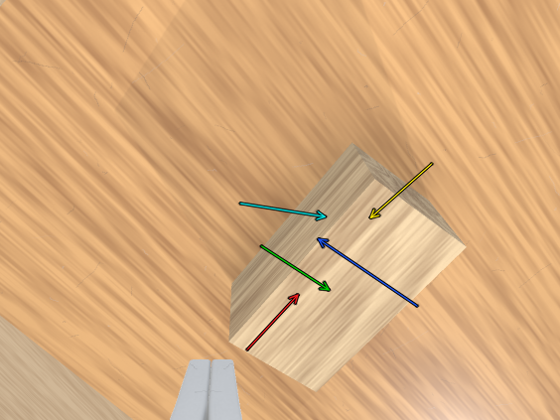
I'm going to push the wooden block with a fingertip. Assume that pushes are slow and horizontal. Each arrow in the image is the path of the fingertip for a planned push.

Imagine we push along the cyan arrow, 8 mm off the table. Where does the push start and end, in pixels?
From (240, 203) to (325, 216)

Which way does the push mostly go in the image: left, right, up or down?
right

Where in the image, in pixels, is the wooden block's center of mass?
(334, 267)

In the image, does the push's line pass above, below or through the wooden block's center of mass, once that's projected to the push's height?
Above it

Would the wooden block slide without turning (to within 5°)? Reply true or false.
false
